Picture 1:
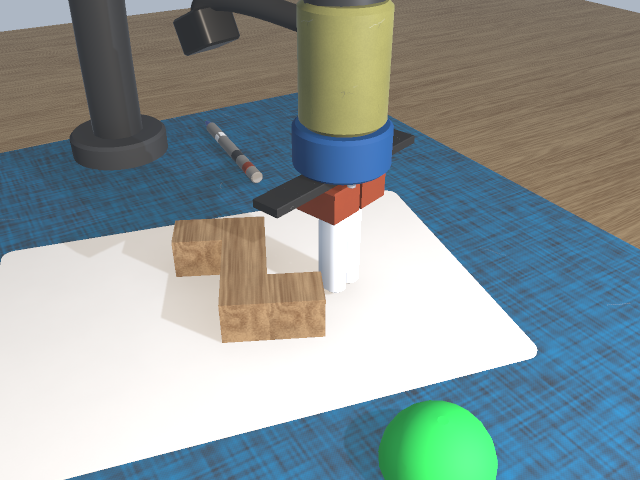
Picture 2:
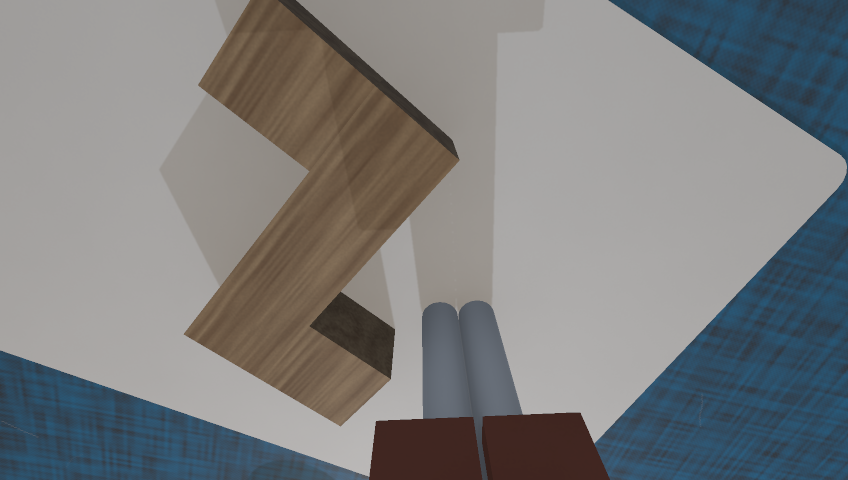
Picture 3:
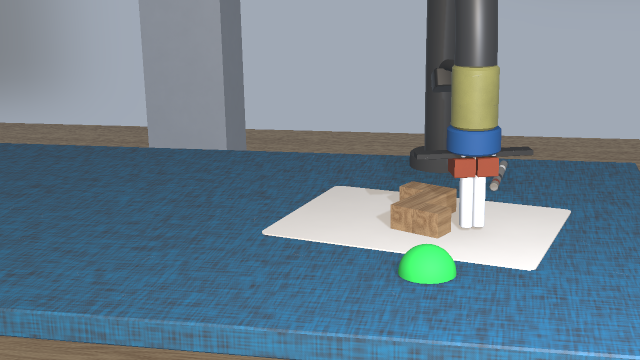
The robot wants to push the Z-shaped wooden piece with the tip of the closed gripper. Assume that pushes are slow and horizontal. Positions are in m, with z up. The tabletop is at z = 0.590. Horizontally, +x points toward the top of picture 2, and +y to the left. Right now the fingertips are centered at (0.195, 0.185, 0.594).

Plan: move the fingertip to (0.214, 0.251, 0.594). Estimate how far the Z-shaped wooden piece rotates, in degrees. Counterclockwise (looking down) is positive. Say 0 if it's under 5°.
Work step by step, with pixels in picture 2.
The push goes from (457, 321) to (283, 279).
In picture 2, it goes mostly left.
The center of mass is at (319, 235). Projected to the push's height, it's at (325, 224).
The push's line passes below the center of mass.
Pushing left, below the center of mass, turns it clockwise.
Answer: -29
